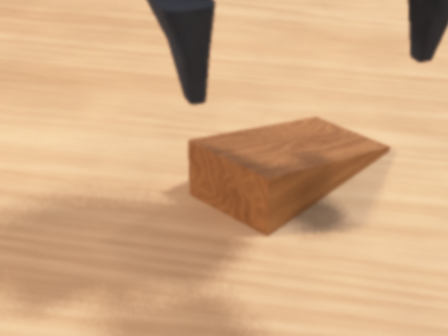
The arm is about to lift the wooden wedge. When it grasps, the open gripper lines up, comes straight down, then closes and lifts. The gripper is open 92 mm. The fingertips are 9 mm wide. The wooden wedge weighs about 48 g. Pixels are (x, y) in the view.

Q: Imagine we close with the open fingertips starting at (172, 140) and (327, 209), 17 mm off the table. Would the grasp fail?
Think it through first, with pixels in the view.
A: Way in: clear.
The fingers overlap it by 11 mm from their tips.
Width at the pads: 48 mm
Once gripped, the pads press on it head-on.
Weight: about 48 g
Center of mass: (278, 165), 24 mm horizontally from the middle of where it's gripped
The pads can hold that.
Answer: No.
